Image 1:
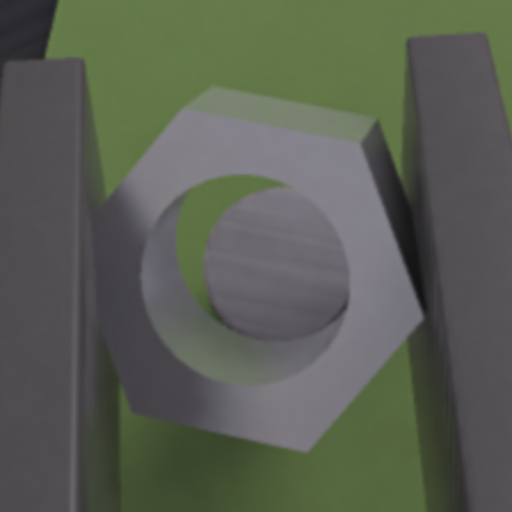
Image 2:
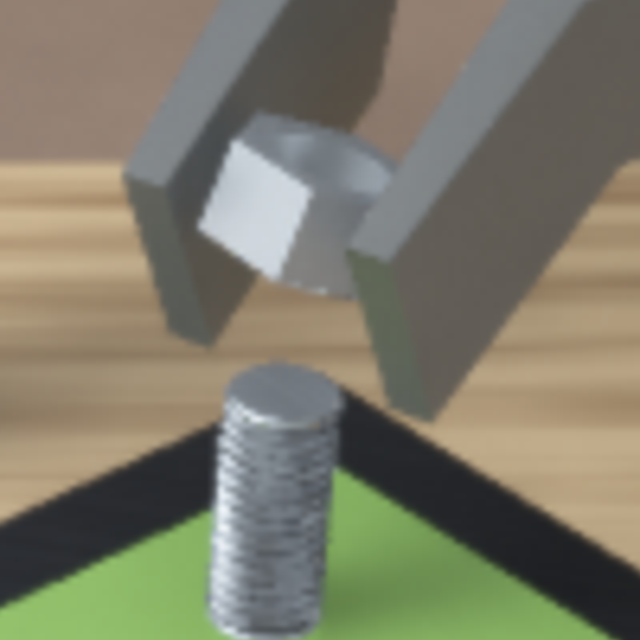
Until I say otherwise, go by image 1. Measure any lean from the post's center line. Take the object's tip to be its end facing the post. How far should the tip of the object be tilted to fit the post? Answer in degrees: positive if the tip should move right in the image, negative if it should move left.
-7.1°
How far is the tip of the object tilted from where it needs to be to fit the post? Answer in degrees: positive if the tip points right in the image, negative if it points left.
+7.1°
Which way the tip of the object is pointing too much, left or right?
It points too much to the right.
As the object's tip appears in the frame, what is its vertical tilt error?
Tip tilted up
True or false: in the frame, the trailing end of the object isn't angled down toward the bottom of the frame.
False
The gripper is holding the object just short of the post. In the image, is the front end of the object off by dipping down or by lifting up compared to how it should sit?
up
